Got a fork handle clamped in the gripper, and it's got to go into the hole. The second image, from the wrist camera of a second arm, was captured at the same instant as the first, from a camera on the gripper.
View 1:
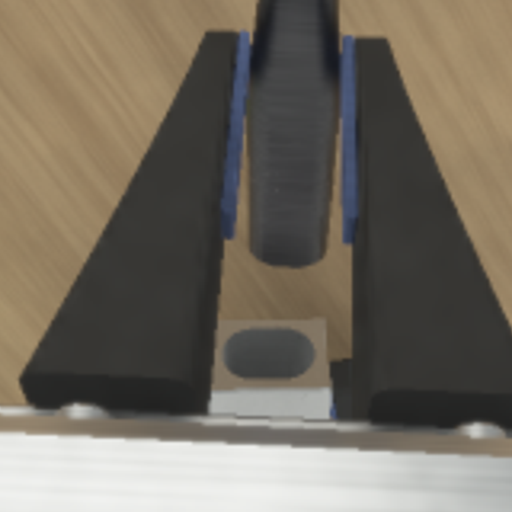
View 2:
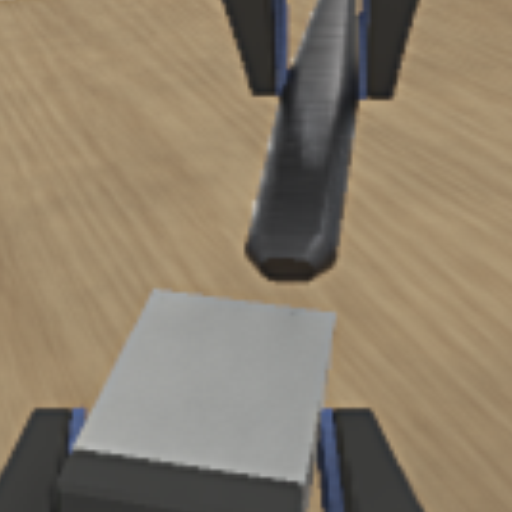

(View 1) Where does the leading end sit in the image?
(287, 255)
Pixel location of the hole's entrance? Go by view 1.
(268, 353)
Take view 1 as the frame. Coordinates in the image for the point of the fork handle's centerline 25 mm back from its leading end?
(290, 176)
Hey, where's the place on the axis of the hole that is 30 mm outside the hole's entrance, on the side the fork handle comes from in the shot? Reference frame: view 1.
(271, 238)
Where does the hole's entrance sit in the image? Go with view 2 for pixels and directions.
(240, 357)
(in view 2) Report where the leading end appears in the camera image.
(287, 270)
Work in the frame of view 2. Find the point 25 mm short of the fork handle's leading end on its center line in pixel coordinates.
(305, 172)
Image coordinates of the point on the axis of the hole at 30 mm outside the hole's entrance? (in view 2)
(271, 260)
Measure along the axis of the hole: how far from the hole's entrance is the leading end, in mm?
26.2 mm
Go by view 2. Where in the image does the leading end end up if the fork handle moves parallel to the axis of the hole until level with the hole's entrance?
(262, 357)
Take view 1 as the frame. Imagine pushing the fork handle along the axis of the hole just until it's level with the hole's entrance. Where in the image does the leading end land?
(283, 354)
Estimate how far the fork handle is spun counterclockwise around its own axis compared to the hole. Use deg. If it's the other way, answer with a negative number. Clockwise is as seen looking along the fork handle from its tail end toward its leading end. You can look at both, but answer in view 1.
-4
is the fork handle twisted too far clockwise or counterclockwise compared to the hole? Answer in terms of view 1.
clockwise
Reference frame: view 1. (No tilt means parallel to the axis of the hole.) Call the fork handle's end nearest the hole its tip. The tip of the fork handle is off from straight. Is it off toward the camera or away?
away
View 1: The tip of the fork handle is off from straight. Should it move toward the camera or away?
toward
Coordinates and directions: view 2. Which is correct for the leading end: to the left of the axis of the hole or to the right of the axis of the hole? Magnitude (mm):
Right, 2.8 mm
